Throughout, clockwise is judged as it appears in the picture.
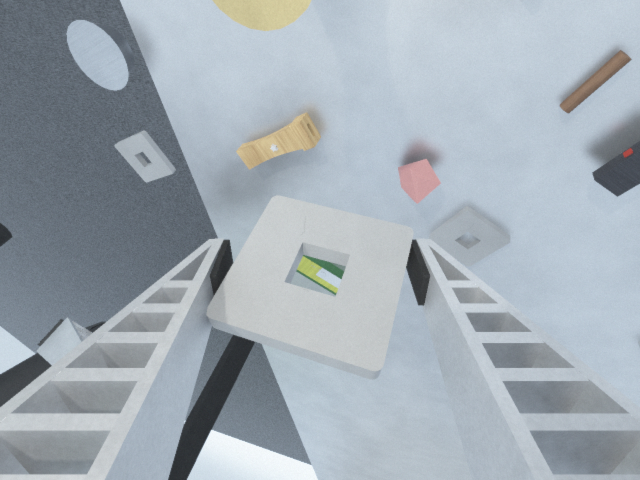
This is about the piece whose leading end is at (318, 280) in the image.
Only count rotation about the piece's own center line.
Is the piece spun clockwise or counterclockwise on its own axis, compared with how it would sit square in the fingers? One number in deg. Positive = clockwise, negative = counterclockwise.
18
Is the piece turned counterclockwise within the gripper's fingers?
No
